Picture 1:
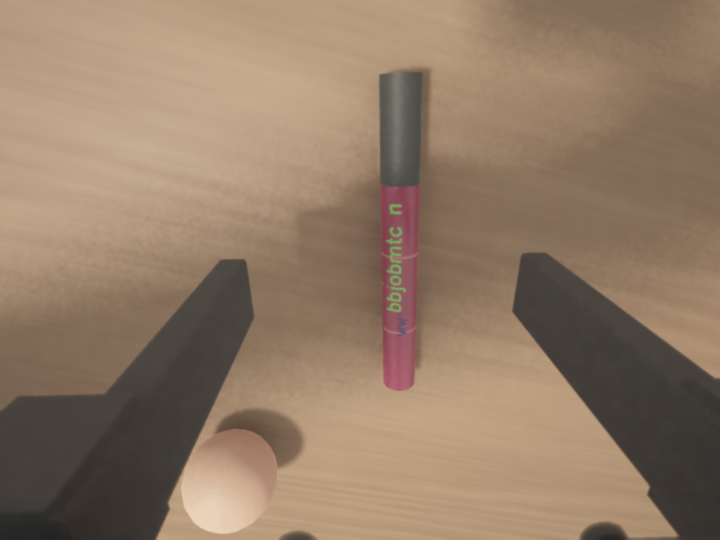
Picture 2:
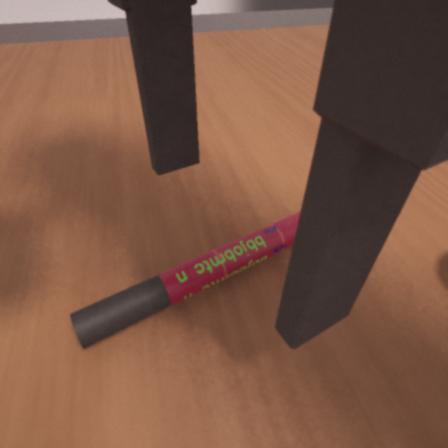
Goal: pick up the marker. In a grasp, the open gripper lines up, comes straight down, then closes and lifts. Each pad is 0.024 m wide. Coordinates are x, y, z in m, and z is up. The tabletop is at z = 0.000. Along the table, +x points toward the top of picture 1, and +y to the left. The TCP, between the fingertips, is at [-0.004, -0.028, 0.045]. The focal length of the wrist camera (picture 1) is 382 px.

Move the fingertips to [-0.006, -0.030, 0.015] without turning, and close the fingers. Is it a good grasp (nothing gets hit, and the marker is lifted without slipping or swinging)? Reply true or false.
false

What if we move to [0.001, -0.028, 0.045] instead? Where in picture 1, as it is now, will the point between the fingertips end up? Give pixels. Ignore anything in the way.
[384, 275]

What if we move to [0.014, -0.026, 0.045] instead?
[381, 237]

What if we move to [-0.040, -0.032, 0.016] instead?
[387, 330]

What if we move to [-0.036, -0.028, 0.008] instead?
[376, 313]
